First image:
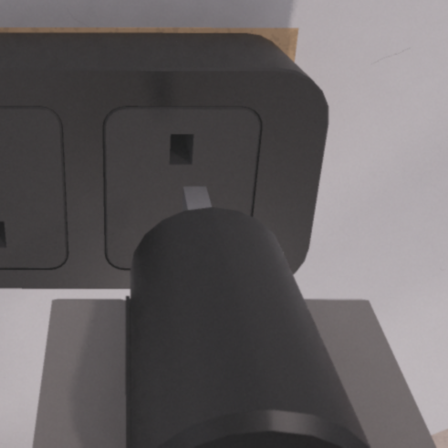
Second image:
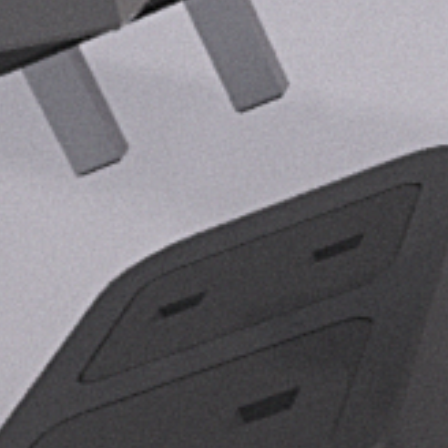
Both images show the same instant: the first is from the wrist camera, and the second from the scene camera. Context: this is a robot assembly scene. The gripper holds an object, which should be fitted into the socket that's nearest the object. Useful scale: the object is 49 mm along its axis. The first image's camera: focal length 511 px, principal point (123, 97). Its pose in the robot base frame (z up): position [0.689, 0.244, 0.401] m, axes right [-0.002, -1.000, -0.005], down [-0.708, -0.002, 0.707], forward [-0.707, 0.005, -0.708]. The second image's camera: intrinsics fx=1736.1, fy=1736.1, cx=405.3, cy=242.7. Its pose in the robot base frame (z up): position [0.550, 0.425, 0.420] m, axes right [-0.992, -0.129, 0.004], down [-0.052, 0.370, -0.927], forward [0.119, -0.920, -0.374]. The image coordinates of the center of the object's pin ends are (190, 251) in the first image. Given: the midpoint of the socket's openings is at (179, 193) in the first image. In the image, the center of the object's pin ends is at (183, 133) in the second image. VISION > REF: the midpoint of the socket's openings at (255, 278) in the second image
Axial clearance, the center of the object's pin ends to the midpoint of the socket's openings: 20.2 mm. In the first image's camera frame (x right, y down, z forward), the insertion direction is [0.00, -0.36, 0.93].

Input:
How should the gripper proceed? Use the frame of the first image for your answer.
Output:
It's lined up and straight, so guide it straight in.
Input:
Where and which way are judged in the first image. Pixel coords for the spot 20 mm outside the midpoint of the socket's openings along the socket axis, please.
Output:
(189, 250)
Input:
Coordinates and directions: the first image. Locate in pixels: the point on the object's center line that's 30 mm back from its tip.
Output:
(217, 396)
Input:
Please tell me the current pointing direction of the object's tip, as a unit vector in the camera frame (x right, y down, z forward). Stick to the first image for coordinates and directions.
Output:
[0.00, -0.36, 0.93]
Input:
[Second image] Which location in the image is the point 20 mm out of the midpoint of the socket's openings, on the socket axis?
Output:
(184, 135)
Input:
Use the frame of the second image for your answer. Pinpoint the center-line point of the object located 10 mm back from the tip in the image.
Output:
(146, 58)
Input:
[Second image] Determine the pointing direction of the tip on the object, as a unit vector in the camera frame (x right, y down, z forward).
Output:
[0.40, 0.87, 0.29]
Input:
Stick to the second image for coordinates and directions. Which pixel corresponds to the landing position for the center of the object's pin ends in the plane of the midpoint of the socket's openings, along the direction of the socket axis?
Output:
(255, 278)
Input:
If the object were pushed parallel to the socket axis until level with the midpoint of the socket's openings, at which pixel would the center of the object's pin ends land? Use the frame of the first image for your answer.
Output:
(179, 193)
